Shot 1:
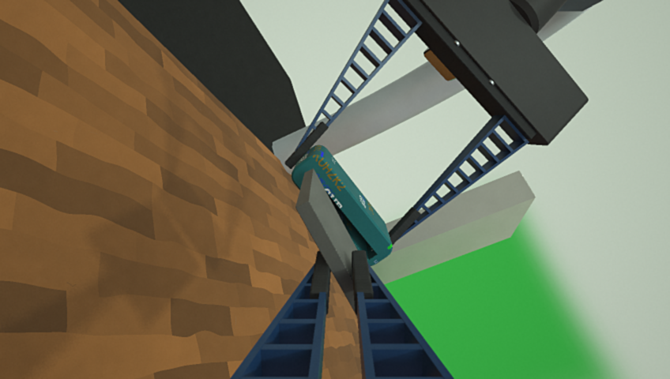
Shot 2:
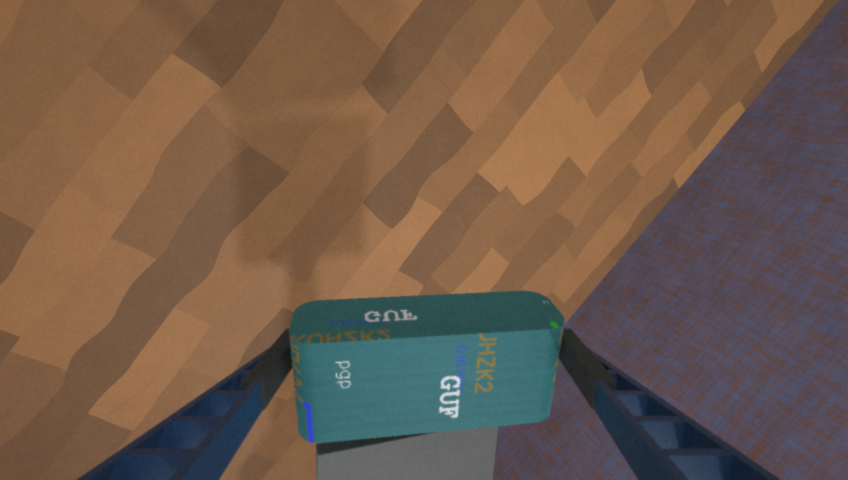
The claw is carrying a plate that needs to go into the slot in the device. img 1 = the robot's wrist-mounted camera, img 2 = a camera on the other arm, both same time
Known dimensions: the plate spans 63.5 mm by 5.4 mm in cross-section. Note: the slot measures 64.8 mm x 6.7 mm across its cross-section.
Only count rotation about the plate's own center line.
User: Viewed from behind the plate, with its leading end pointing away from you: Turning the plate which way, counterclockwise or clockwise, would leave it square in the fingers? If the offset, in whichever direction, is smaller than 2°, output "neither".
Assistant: Clockwise
